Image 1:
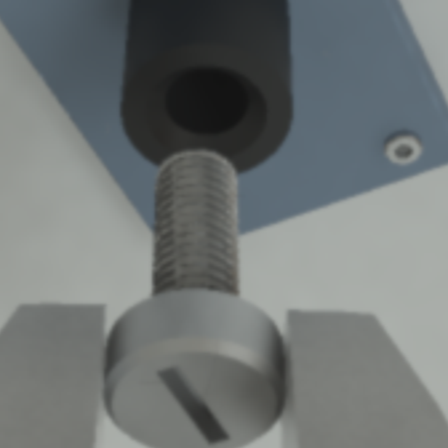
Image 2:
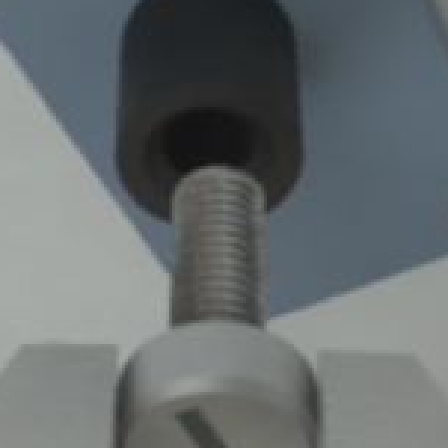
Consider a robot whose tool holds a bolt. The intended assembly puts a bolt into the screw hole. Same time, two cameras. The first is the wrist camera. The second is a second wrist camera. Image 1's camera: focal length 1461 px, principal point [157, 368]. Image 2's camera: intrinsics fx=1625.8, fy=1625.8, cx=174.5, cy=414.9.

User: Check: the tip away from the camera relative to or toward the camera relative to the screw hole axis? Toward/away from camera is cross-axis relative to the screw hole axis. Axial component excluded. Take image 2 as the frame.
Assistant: toward

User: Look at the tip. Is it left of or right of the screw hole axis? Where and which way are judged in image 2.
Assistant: right

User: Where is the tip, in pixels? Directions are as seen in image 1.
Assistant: [196, 179]

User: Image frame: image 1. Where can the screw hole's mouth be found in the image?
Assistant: [206, 114]

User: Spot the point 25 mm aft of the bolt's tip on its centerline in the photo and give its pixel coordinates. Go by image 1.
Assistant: [194, 378]

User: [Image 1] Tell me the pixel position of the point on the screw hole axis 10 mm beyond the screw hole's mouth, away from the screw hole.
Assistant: [204, 183]

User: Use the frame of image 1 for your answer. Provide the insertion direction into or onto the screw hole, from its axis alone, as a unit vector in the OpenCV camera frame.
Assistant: [0.04, -0.76, 0.65]

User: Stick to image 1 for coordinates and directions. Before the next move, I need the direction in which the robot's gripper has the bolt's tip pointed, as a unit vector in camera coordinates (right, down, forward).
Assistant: [0.02, -0.75, 0.66]

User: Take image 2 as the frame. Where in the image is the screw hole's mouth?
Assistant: [208, 158]

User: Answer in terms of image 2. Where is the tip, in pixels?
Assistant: [218, 200]

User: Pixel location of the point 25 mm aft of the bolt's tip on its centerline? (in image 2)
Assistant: [216, 422]

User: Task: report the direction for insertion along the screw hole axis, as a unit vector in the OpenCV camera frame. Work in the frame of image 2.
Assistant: [0.01, -0.75, 0.67]

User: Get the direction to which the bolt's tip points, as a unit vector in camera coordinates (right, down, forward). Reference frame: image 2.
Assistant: [0.02, -0.75, 0.66]

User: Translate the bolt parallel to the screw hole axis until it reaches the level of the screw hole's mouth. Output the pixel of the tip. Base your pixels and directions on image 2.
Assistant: [217, 143]

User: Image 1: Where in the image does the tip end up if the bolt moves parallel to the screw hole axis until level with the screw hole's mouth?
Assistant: [198, 127]
